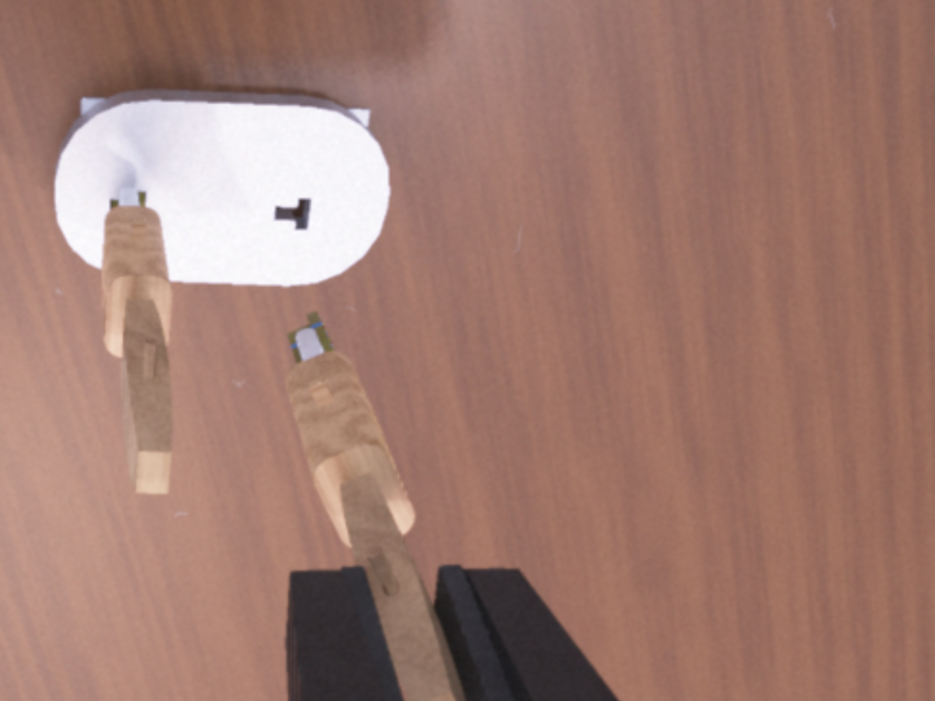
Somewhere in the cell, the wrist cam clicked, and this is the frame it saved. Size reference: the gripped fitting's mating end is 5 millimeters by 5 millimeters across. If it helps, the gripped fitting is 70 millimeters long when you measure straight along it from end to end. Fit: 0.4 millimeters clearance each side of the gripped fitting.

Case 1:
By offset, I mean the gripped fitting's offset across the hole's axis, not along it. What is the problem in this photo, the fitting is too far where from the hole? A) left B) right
A
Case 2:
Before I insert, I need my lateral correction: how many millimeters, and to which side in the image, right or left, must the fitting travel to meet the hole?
3.4 mm, right
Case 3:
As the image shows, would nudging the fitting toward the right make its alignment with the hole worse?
No
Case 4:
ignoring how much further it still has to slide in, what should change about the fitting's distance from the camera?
make it closer
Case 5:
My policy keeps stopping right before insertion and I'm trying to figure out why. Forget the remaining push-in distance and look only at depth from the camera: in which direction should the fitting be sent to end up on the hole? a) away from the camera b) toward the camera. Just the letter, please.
b
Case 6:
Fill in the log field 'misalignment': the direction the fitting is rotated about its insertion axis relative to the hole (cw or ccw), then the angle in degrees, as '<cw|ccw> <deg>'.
ccw 28
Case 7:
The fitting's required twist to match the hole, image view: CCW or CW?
CW
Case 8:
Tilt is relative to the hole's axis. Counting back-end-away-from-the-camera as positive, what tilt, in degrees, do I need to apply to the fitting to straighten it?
4 degrees
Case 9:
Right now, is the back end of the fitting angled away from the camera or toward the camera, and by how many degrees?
Toward the camera, 4 degrees
